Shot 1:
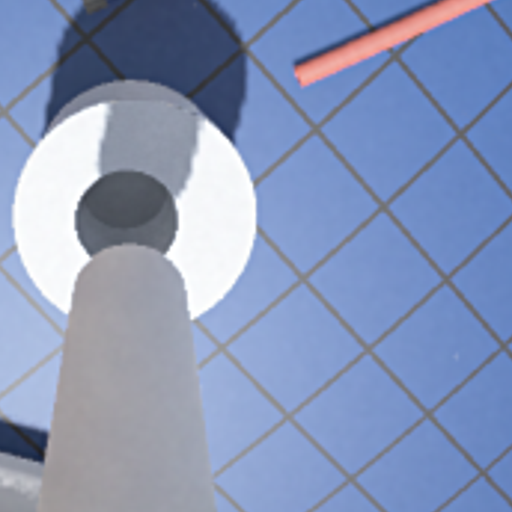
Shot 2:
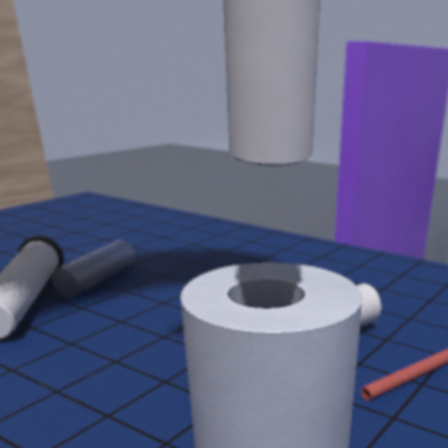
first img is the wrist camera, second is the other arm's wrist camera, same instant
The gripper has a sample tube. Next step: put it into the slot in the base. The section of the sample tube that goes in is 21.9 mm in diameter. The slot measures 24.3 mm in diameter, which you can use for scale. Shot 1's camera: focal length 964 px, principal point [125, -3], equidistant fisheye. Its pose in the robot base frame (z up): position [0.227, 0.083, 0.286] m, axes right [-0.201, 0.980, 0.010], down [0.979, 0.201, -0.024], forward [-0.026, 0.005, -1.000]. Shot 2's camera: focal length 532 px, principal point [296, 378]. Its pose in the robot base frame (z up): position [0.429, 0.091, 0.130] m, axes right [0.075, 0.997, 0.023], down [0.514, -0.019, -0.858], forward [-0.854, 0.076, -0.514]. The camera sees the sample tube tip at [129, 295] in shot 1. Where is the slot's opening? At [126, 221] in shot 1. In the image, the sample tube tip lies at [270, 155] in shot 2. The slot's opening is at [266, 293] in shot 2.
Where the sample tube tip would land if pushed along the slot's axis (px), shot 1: [127, 246]
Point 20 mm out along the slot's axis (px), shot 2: [266, 229]
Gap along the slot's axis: 41.0 mm

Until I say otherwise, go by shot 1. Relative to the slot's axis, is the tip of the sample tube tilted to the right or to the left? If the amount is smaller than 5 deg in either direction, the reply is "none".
none
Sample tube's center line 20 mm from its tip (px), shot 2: [271, 68]

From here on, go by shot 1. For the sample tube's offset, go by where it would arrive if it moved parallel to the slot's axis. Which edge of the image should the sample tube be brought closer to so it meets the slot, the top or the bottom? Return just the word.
top

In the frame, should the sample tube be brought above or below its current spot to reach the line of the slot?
Above
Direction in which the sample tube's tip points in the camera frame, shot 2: [-0.04, 0.79, 0.61]
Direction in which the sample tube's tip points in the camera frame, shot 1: [0.01, -0.09, 1.00]
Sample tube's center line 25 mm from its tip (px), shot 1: [129, 352]
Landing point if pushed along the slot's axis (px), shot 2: [271, 300]

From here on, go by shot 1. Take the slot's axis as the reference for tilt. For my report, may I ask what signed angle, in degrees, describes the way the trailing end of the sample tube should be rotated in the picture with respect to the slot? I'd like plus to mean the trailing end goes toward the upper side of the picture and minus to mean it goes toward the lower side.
+7°

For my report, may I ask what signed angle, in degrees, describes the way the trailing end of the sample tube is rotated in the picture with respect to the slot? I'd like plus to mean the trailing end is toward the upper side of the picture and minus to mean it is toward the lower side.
-7°
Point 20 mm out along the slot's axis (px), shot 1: [127, 240]
